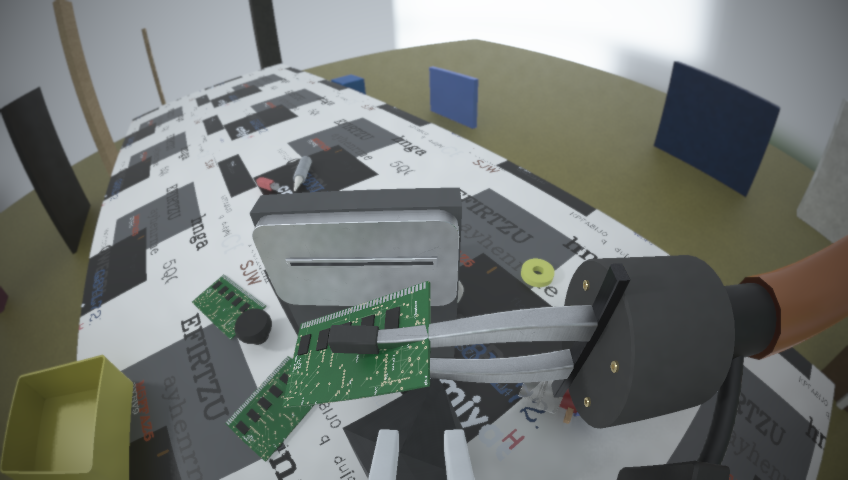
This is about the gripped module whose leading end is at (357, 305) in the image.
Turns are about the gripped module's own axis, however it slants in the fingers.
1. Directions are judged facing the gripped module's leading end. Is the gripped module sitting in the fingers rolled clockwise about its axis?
Yes
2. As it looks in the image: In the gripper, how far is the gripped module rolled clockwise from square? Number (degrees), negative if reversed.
-28
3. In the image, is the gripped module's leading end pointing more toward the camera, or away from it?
Away
